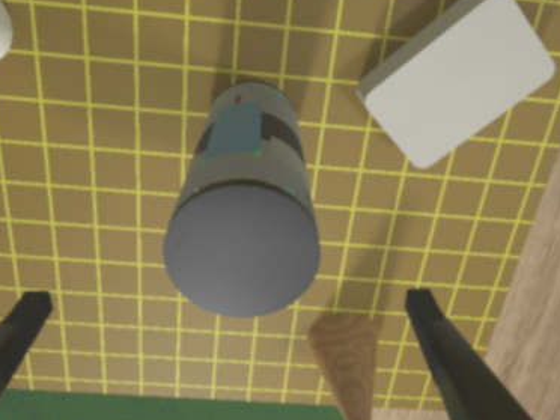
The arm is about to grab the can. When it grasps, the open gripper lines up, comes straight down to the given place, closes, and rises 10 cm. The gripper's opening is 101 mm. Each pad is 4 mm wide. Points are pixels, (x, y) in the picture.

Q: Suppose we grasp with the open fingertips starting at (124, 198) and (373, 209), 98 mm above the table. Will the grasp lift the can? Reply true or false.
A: true
